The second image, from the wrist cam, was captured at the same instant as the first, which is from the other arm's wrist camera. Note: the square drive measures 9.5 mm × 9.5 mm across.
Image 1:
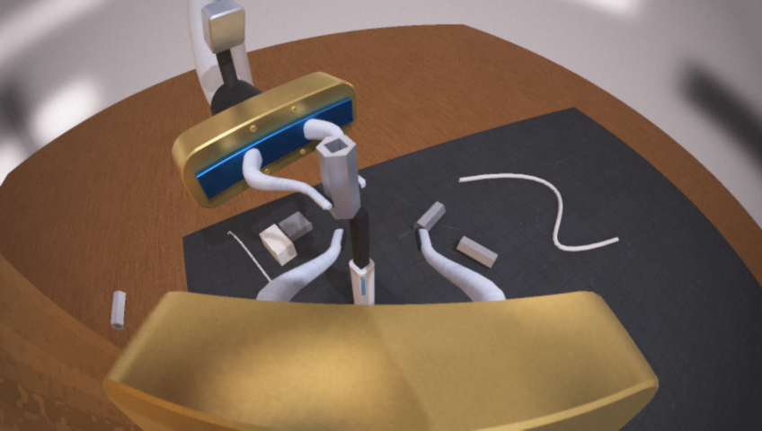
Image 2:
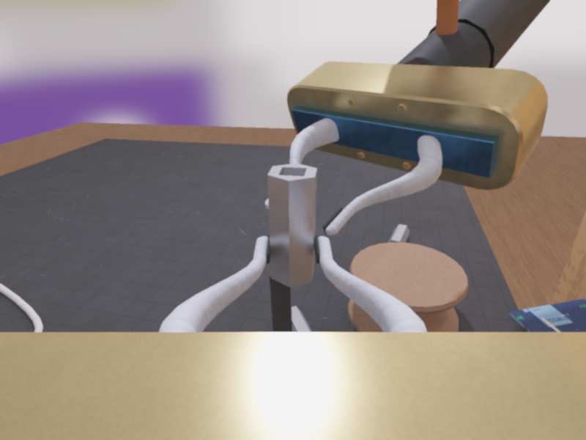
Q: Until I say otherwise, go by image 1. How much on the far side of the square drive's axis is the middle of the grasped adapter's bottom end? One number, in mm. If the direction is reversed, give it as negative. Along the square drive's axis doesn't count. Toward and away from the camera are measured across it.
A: 1.3
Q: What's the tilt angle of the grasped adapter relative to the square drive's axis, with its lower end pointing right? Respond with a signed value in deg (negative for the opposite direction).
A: 1
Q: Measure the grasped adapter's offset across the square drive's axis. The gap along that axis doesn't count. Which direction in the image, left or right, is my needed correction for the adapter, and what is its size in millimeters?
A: Right, 8.6 mm
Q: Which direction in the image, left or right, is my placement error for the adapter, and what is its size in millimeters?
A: Left, 8.6 mm
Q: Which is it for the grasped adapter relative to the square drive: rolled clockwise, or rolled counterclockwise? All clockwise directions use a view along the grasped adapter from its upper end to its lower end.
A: Clockwise
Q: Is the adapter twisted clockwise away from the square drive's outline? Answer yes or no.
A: Yes
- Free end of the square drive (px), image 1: [358, 211]
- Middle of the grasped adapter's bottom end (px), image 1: [344, 208]
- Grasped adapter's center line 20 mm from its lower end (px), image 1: [340, 184]
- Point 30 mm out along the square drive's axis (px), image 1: [356, 174]
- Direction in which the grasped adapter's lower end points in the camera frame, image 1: [0.00, 0.66, 0.75]
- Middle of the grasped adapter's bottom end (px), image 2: [292, 273]
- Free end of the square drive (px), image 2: [279, 270]
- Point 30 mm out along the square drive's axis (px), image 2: [276, 212]
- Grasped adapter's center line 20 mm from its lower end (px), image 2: [292, 234]
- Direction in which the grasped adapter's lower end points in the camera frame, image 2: [0.00, 0.89, 0.45]
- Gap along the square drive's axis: 2.3 mm
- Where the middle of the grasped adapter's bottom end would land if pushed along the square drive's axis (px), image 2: [293, 277]
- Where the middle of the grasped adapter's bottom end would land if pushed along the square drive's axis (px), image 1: [344, 210]
